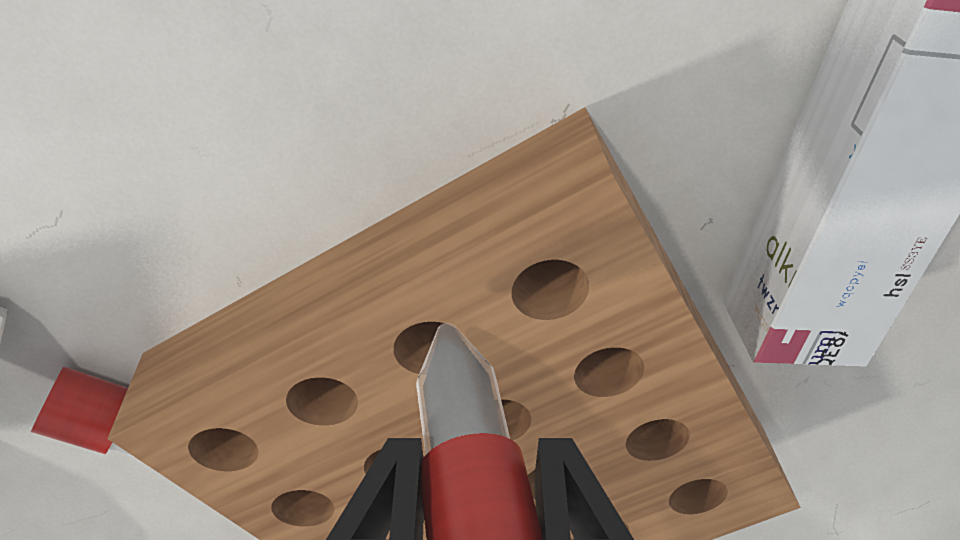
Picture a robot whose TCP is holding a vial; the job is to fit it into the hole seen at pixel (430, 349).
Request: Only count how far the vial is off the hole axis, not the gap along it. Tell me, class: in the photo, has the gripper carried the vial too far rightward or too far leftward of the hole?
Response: It has carried it too far rightward.
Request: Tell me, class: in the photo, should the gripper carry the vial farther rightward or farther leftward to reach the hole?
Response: It should carry it farther leftward.
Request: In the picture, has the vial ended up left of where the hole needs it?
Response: No
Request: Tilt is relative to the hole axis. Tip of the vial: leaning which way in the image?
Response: Left
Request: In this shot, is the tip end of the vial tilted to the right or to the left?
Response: It's tilted to the left.
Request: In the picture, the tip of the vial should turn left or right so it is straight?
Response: right
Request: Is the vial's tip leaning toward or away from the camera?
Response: It's leaning toward the camera.
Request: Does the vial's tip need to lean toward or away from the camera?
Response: It needs to lean away from the camera.
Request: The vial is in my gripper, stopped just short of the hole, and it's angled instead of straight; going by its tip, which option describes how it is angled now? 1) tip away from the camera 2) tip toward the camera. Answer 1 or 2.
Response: 2
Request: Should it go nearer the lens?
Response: No
